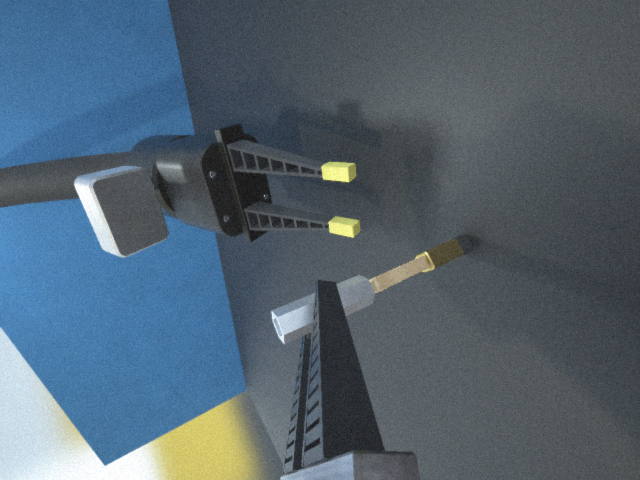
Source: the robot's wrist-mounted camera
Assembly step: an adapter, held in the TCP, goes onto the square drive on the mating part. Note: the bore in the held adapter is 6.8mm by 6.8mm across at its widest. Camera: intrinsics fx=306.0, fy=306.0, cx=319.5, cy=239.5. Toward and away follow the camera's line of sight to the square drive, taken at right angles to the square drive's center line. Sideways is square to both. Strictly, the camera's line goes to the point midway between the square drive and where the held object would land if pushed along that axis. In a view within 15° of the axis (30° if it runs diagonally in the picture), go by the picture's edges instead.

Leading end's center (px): (366, 289)
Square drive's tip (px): (372, 286)
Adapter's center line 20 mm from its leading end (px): (325, 306)
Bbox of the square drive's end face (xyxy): [367, 279, 378, 293]
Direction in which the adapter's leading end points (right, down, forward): [0.87, -0.29, 0.39]
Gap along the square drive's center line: 4.4 mm
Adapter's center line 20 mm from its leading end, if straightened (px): (327, 307)
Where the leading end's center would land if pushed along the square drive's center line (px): (374, 285)
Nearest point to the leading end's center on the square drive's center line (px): (364, 290)

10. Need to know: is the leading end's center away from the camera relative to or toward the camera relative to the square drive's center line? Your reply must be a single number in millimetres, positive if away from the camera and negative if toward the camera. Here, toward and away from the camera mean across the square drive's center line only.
-1.4

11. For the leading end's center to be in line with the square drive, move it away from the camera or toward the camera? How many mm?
1.4 mm away

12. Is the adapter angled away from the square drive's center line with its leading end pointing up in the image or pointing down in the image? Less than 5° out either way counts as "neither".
neither

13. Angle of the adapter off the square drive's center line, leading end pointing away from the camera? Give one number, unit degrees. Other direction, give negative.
-4.9

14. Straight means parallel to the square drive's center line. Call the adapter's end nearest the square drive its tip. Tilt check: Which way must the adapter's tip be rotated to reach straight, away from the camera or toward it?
The tip must be rotated 4.9° away from the camera.
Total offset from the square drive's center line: 1.4 mm
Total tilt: 5.0°
